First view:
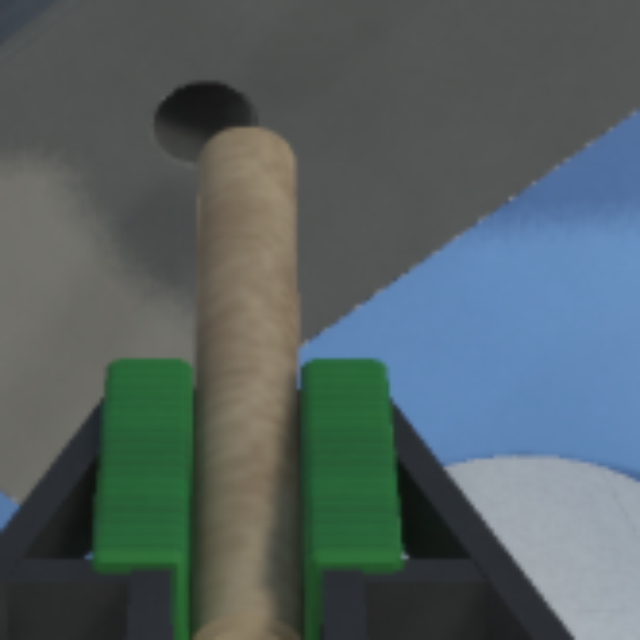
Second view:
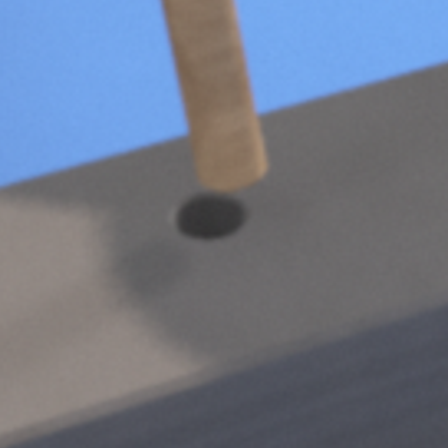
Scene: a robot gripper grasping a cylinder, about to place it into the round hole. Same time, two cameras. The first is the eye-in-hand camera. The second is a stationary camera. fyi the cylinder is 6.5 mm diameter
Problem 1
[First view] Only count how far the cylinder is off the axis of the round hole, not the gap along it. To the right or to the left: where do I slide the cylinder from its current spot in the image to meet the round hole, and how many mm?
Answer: To the left, 2 mm
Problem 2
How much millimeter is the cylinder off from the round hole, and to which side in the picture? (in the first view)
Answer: 2 mm to the right
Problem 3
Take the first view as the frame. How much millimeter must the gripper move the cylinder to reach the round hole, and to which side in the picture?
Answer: 2 mm to the left
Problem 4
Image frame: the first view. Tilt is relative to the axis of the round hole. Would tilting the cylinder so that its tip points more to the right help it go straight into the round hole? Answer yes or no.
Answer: no
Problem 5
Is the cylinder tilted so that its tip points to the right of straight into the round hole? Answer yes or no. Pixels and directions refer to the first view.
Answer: yes
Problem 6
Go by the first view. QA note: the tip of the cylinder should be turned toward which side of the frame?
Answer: Left
